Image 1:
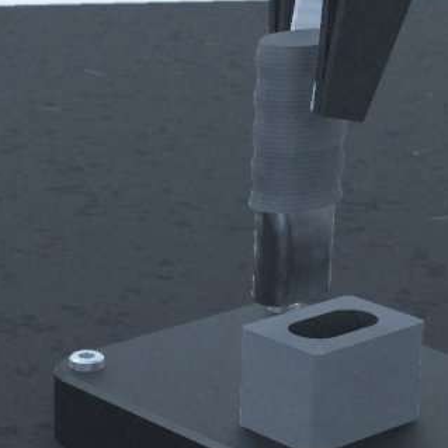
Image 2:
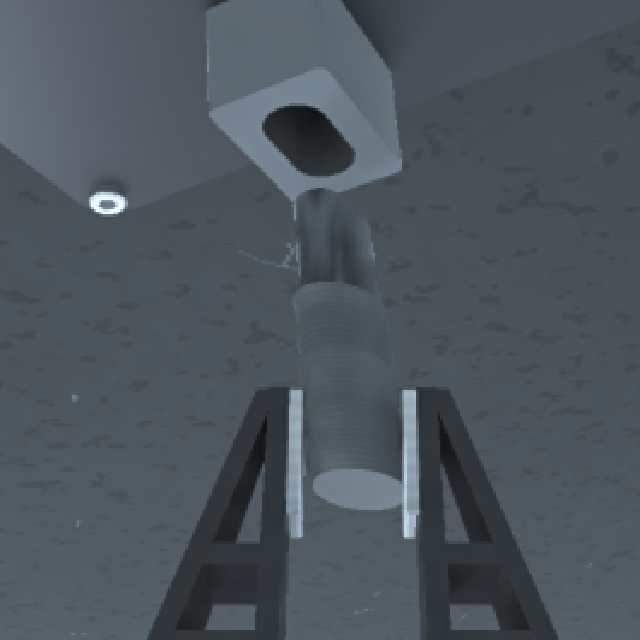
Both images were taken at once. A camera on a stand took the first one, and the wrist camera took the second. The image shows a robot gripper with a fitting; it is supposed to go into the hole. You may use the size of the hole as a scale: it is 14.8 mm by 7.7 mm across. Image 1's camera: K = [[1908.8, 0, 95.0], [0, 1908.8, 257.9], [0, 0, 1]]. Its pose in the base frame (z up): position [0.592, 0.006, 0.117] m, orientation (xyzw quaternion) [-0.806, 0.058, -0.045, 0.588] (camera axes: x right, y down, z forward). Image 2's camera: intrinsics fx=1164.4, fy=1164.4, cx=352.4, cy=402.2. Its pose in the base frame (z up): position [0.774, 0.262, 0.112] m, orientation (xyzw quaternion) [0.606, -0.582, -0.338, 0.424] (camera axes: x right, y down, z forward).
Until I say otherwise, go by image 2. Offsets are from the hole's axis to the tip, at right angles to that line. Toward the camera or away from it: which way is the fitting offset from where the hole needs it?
Away
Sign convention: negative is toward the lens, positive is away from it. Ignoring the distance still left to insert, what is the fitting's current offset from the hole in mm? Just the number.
7.3
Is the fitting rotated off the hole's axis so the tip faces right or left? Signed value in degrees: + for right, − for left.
-1
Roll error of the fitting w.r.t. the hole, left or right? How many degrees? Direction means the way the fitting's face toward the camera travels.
4 degrees left
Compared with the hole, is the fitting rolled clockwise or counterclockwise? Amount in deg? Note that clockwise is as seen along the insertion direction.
4 degrees counterclockwise
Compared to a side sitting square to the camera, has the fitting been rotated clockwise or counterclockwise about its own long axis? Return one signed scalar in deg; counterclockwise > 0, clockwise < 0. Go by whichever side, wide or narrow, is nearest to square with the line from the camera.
27
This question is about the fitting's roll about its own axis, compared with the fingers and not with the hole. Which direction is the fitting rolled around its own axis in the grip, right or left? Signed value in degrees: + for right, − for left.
-29
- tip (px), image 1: (291, 295)
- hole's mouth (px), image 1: (333, 323)
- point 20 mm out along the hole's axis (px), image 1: (339, 185)
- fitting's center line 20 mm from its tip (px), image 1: (298, 153)
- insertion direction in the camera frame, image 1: [0.00, 0.95, 0.31]
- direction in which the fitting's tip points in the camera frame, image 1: [-0.02, 0.95, 0.31]
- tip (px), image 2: (332, 215)
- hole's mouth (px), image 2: (309, 142)
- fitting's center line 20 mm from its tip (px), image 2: (347, 361)
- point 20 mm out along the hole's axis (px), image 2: (322, 289)
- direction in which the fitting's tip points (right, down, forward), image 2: [-0.09, -0.90, 0.42]
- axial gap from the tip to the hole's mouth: 5.5 mm
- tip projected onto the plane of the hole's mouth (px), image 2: (328, 177)
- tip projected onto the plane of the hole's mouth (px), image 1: (289, 332)
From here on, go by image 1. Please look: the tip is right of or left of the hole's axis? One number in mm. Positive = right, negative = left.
-6.0
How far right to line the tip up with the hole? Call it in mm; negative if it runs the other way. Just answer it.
6.0
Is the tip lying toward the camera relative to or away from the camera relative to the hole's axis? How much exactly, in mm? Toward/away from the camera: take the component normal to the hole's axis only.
4.5 mm toward
